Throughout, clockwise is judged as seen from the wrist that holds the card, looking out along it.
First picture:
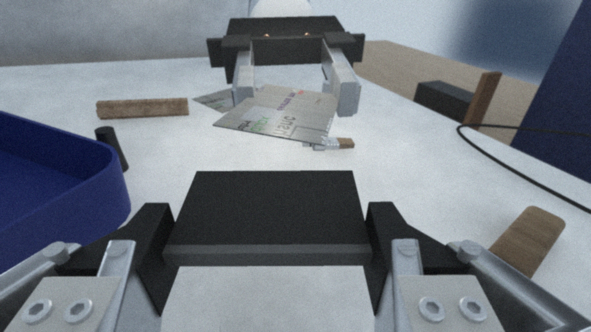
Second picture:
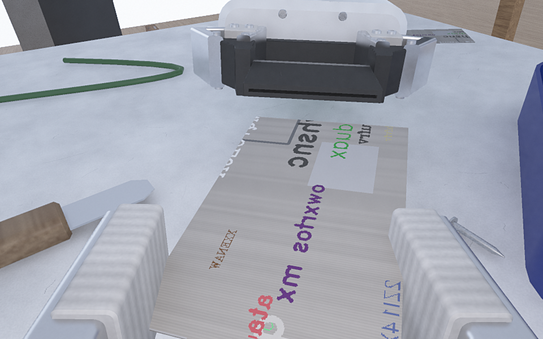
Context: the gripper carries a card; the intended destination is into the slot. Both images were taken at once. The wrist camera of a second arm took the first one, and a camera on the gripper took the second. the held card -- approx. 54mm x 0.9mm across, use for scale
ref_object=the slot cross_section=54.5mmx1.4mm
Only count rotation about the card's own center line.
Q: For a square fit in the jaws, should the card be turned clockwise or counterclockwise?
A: Clockwise
